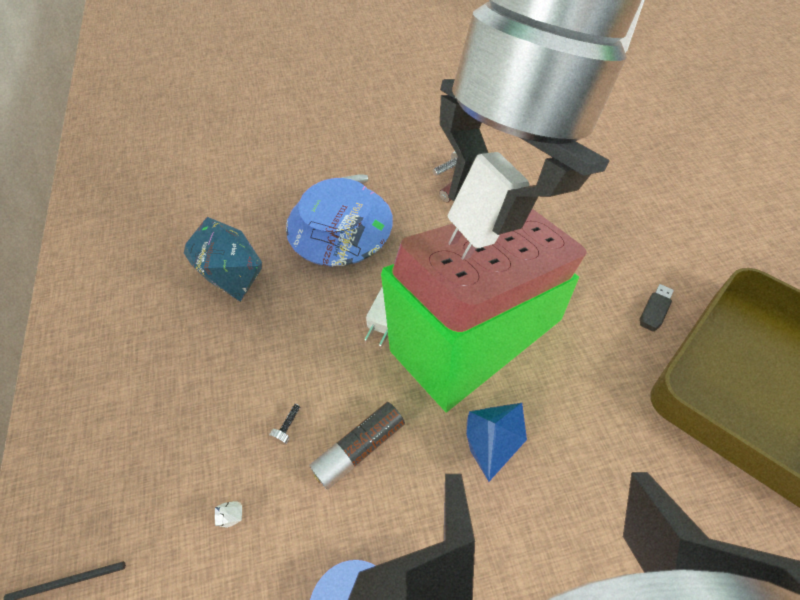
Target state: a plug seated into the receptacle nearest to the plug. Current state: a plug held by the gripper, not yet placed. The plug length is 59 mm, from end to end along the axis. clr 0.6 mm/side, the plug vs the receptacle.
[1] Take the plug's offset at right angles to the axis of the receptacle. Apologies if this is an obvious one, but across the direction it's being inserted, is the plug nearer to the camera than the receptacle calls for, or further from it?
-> further
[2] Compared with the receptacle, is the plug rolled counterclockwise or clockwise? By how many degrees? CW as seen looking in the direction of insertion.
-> 3 degrees clockwise
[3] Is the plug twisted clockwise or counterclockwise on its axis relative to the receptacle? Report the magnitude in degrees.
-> 3 degrees clockwise
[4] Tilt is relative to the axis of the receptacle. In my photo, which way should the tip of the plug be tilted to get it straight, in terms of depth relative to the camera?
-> Toward the camera
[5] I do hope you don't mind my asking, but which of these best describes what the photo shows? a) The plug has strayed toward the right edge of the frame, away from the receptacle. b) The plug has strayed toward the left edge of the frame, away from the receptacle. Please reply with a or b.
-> b
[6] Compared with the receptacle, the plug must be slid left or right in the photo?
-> Right
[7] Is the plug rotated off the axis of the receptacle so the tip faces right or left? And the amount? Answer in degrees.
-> 5 degrees left
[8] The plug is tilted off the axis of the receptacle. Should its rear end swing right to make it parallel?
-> no
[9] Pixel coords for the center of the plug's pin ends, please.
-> (458,251)
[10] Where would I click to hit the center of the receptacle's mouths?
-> (454,267)
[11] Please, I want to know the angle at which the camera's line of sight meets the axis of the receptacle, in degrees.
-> 55
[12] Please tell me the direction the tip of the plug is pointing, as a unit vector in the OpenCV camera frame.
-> [-0.31, 0.65, 0.70]
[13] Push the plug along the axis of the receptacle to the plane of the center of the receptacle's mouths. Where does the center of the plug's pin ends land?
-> (453,264)
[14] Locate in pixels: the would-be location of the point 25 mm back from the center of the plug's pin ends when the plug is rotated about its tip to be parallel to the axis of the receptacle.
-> (473,215)
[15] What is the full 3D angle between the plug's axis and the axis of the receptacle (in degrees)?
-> 6
